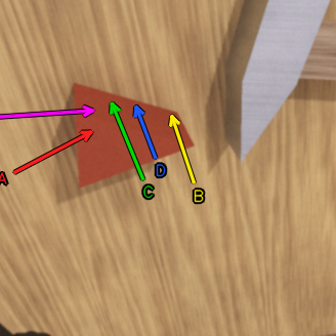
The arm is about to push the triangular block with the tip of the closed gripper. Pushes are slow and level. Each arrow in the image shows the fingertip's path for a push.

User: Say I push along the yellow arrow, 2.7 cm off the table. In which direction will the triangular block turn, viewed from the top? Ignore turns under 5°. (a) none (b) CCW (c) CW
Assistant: b
